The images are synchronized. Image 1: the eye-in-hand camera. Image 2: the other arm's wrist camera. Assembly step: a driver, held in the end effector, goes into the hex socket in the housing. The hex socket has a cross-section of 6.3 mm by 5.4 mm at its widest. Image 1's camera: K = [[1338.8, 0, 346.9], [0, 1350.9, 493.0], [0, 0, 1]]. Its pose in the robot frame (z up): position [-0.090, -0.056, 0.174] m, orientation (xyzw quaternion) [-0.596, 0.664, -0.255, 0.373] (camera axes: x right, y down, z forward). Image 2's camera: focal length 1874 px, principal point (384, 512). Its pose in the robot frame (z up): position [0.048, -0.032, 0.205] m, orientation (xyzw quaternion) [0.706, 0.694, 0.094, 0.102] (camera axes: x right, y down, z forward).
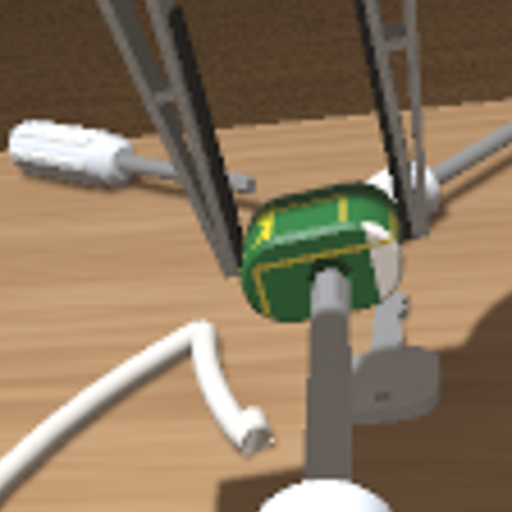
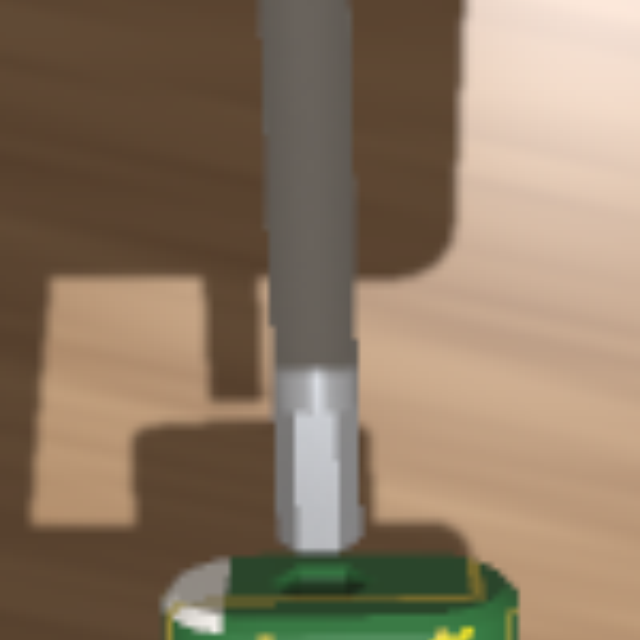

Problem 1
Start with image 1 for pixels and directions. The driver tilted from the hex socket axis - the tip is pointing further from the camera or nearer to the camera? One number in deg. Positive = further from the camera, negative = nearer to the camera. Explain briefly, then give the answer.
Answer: If it were straight, the driver would be seen about 26° from end-on
It's seen about 26° from end-on
Its back end leans 26 - 26 = 0°
Answer: 0

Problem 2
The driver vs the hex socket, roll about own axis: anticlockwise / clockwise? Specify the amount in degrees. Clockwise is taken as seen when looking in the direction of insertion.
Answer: Unclear from this view: probably between 5 deg clockwise and 25 deg anticlockwise. I'd look again from closer, or from another side.
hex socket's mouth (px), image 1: (330, 276)
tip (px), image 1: (330, 284)
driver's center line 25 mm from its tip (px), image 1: (329, 370)
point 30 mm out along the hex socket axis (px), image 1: (327, 378)
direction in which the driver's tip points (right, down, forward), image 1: [0.00, -0.58, 0.82]
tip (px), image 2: (319, 543)
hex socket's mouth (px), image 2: (322, 581)
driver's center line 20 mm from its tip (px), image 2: (311, 256)
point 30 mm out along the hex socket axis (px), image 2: (312, 146)
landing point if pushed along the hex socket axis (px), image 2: (320, 582)
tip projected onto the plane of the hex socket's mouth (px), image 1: (331, 276)
